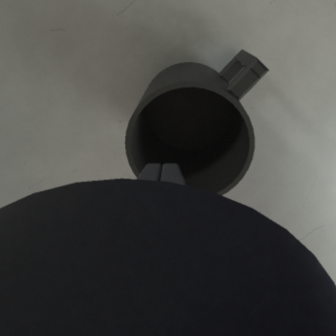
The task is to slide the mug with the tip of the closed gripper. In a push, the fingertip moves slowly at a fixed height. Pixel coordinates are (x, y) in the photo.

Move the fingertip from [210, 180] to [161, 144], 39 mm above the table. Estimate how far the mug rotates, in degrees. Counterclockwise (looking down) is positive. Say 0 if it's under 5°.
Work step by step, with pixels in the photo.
In the photo, it goes mostly left.
The center of mass is at [194, 116].
The push's line passes below the center of mass.
Pushing left, below the center of mass, turns it clockwise.
Answer: -36
